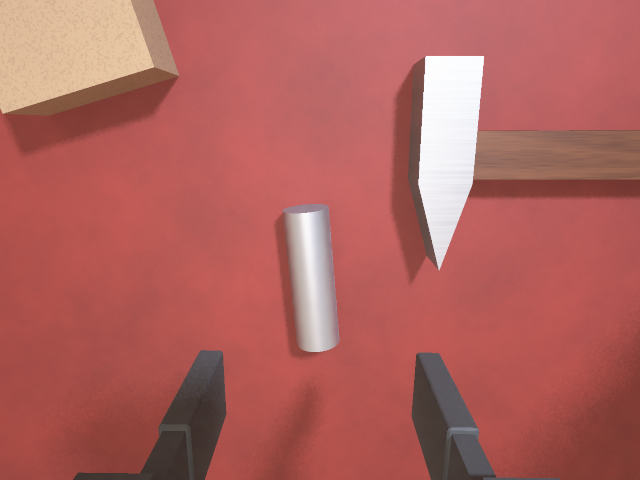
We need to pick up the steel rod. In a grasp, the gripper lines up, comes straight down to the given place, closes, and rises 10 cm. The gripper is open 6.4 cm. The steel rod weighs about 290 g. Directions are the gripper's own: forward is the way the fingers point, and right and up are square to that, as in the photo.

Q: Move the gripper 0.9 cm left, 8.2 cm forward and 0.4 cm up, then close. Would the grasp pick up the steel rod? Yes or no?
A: No
